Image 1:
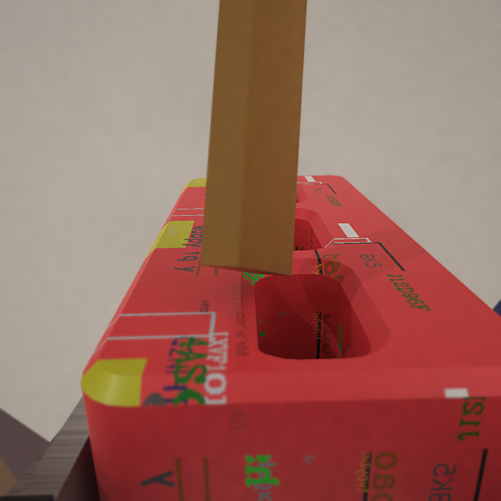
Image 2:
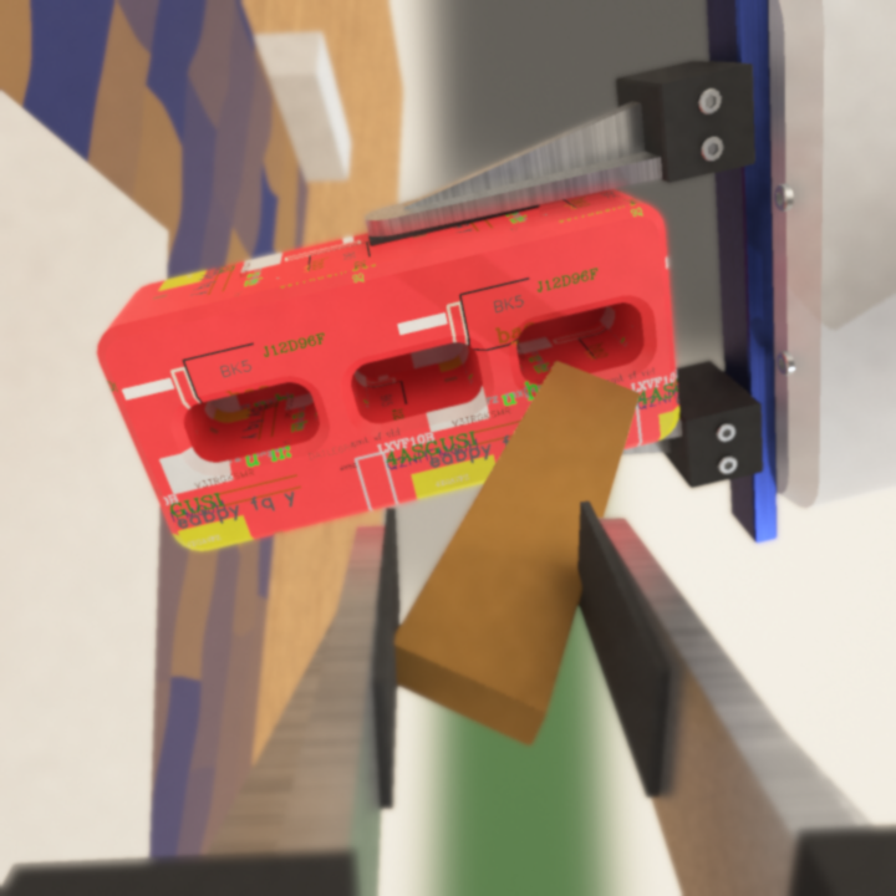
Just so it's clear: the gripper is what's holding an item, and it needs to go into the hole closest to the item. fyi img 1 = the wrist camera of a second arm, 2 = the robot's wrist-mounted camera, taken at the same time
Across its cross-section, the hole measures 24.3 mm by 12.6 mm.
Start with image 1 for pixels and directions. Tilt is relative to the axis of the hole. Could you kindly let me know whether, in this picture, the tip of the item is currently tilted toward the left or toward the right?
The tip is tilted toward the left.
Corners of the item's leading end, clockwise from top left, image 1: (198, 265), (238, 266), (293, 275), (259, 274)
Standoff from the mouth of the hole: 3.8 mm
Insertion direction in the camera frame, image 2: [-0.13, -0.44, 0.89]
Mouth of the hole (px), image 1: (305, 297)
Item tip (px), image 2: (593, 388)
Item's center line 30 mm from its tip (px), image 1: (265, 41)
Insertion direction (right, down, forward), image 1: [0.02, 0.94, 0.34]

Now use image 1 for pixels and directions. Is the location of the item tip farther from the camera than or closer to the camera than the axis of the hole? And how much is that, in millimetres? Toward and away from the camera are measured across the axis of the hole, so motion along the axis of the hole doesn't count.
Closer, 0.4 mm
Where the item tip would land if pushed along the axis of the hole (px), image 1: (251, 298)

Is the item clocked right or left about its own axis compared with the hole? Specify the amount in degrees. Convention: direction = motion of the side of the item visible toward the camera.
Left, 27°

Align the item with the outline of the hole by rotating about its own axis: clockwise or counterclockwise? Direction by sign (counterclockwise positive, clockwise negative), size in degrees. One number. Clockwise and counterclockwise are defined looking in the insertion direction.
+27
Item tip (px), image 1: (250, 271)
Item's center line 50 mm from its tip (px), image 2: (535, 521)
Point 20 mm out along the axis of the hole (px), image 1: (309, 136)
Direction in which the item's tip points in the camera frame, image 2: [0.31, -0.42, 0.85]
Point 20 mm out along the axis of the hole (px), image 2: (617, 387)
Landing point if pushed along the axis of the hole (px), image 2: (587, 381)
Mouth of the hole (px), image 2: (583, 347)

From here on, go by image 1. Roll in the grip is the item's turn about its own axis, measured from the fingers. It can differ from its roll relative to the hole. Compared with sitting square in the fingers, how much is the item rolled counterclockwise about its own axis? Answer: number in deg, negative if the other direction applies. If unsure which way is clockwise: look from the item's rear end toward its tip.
-17

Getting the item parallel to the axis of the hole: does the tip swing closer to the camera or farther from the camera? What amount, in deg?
Farther, 25°
